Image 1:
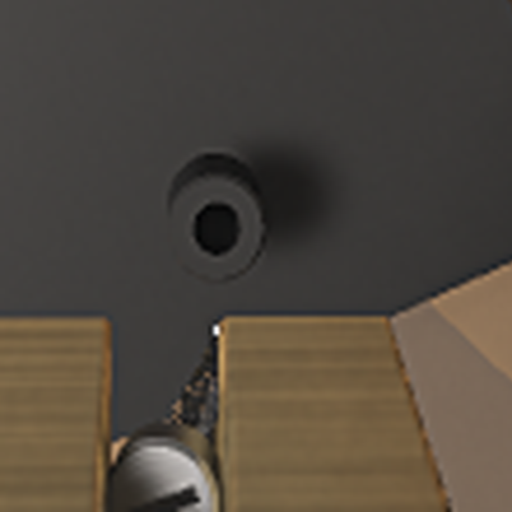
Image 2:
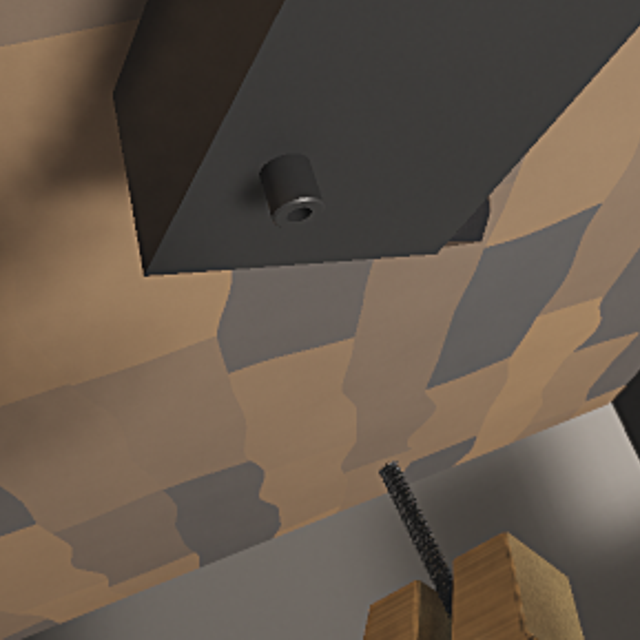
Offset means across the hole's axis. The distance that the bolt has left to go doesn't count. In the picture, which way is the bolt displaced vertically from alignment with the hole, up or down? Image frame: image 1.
Up

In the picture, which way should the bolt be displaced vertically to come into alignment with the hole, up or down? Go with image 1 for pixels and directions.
Down

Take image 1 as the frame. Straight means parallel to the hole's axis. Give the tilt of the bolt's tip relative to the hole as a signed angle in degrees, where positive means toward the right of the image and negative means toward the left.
+10°

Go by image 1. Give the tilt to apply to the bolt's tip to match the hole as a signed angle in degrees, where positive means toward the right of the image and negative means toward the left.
-10°

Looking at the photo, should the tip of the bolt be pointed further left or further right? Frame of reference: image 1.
It should be pointed further left.
